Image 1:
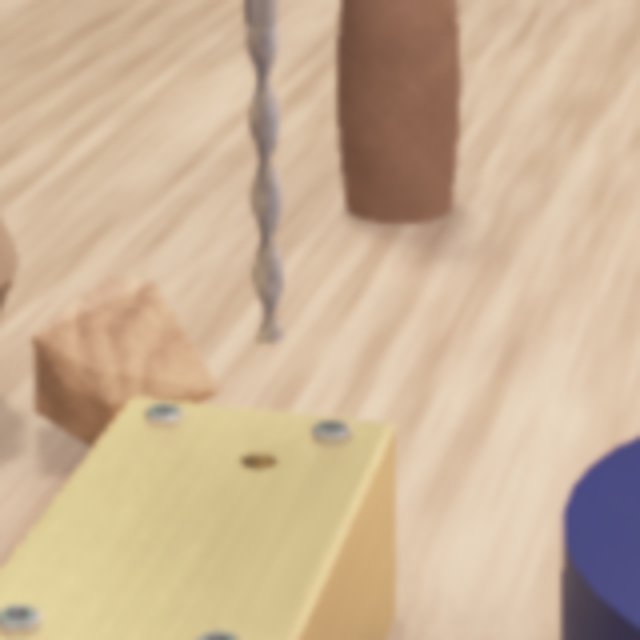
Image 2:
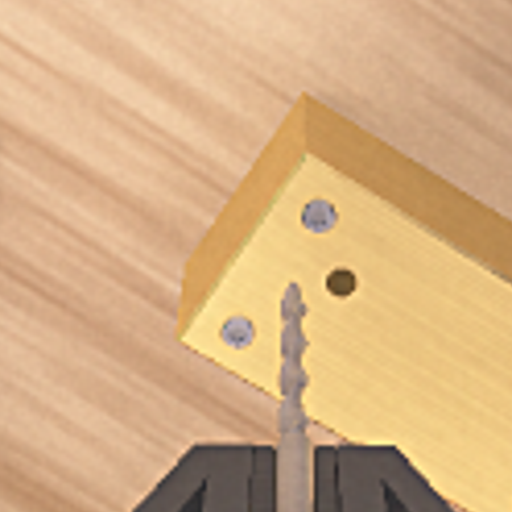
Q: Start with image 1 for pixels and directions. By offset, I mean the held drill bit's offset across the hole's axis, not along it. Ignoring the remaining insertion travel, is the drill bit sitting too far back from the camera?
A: Yes.
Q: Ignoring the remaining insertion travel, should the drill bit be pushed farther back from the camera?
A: No.
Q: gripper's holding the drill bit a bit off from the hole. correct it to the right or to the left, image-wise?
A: to the left
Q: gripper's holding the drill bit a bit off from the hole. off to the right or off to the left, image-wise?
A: to the right
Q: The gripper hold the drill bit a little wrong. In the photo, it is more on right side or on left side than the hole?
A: Right side
